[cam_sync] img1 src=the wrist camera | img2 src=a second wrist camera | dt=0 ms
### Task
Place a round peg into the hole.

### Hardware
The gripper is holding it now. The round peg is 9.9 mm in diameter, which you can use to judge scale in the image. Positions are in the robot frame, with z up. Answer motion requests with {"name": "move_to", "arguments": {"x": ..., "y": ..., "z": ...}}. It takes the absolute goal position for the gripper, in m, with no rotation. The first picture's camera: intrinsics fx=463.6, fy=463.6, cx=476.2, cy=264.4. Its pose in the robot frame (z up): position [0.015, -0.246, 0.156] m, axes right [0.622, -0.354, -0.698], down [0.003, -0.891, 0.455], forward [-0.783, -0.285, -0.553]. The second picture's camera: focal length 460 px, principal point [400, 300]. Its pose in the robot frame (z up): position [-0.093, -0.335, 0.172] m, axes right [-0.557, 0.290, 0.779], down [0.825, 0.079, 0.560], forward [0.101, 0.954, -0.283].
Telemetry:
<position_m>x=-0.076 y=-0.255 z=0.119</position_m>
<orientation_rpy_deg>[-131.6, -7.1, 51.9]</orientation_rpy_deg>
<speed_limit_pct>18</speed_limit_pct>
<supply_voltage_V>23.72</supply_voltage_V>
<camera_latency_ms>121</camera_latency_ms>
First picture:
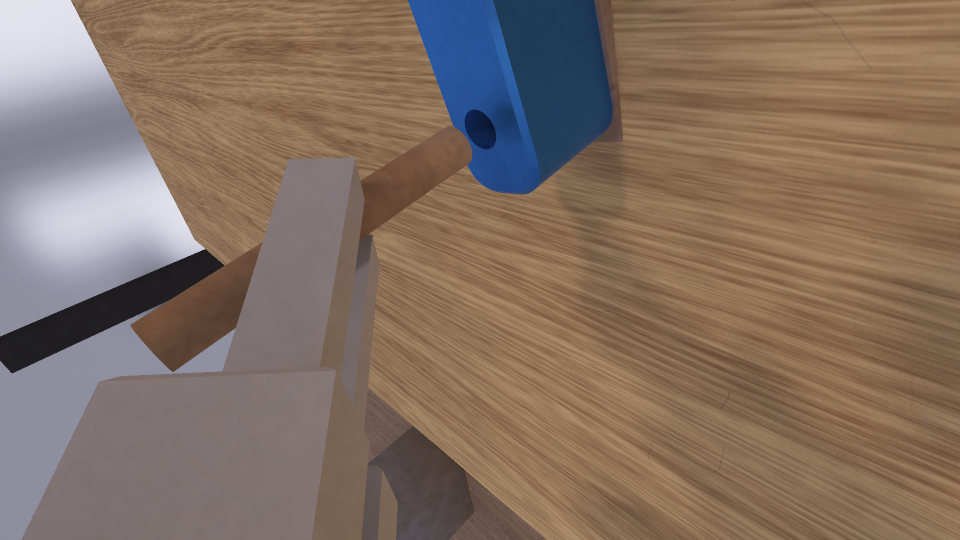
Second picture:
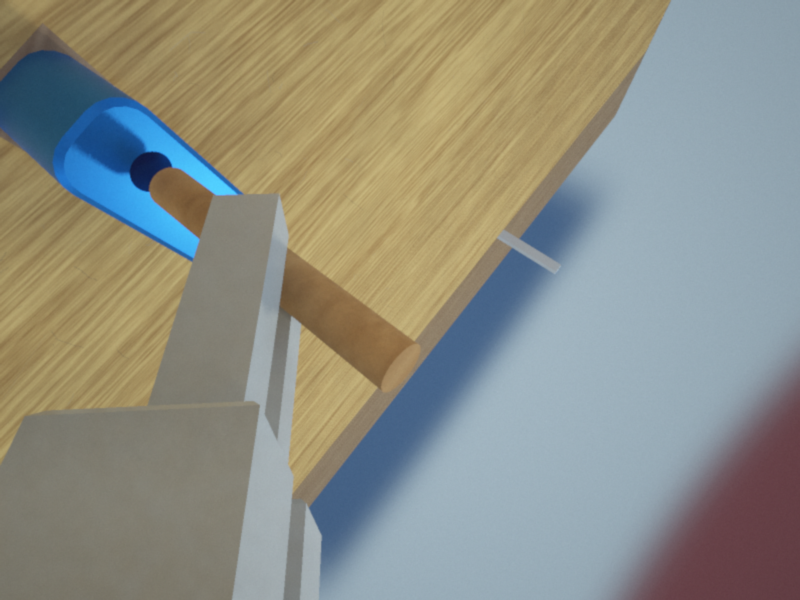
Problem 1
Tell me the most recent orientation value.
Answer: [-131.6, -7.1, 51.9]

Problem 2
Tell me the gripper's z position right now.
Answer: 0.119 m

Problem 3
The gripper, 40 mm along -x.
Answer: {"name": "move_to", "arguments": {"x": -0.116, "y": -0.255, "z": 0.119}}

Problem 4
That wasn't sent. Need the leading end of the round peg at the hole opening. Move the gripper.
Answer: {"name": "move_to", "arguments": {"x": -0.076, "y": -0.254, "z": 0.110}}
